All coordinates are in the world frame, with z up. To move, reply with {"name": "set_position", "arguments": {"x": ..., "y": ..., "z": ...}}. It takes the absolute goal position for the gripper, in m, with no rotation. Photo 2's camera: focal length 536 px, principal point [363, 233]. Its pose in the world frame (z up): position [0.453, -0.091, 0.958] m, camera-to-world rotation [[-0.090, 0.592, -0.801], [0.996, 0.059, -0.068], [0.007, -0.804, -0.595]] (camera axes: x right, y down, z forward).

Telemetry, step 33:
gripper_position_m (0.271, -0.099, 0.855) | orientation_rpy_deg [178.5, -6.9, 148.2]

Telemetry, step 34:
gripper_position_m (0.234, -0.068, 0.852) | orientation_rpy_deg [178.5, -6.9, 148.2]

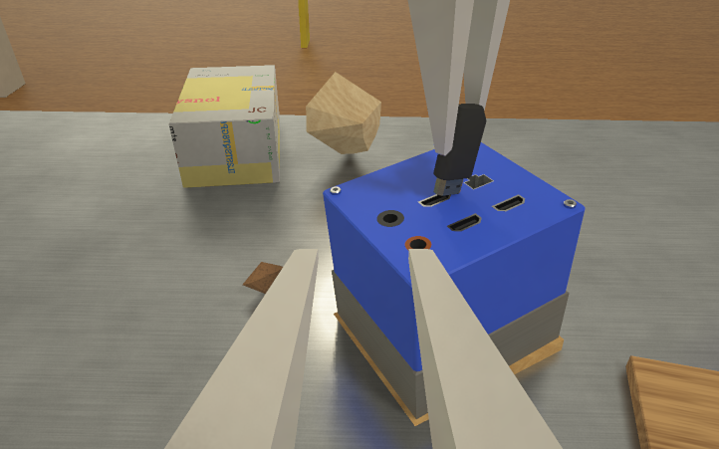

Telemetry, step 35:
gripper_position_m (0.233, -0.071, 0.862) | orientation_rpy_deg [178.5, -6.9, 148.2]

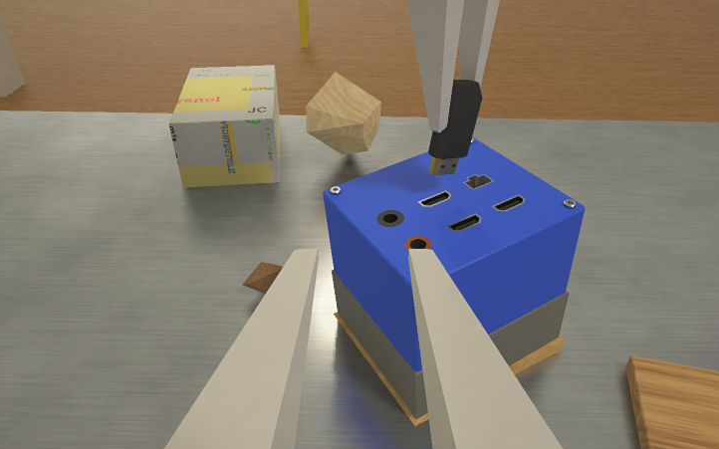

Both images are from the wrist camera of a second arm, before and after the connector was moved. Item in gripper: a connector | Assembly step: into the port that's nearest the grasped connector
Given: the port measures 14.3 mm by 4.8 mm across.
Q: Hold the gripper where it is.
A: {"name": "set_position", "arguments": {"x": 0.233, "y": -0.071, "z": 0.862}}
